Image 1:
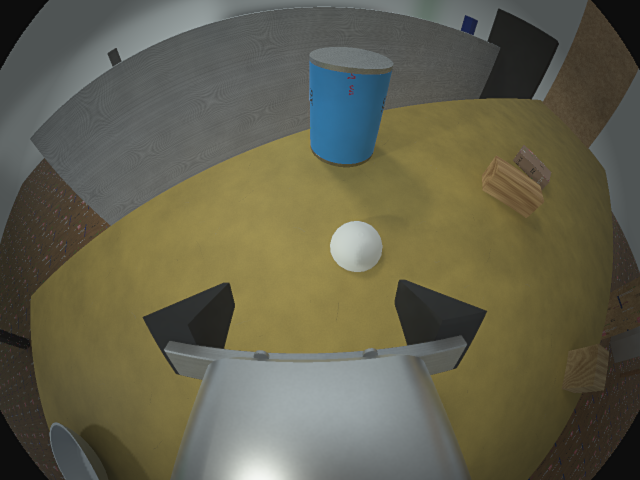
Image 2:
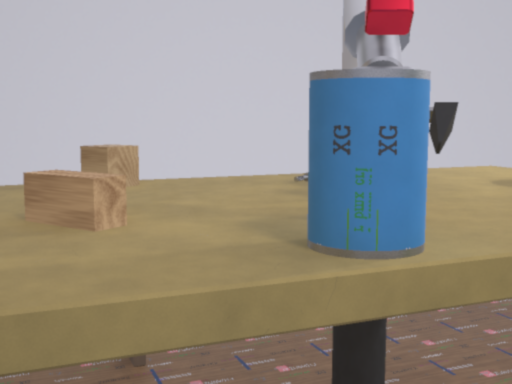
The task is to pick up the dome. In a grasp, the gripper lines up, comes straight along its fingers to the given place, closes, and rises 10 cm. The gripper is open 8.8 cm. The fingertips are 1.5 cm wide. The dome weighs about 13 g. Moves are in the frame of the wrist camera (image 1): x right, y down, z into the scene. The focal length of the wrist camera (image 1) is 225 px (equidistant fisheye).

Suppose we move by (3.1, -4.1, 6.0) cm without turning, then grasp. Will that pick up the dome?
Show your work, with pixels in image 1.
Open fingertips: (299, 224) and (408, 223)
Their height above the table: 2.0 cm
Way in: clear.
The fingers overlap it by 1.1 cm from their tips.
They meet a corner or a slope.
That's too steep for friction to hold.
Answer: No
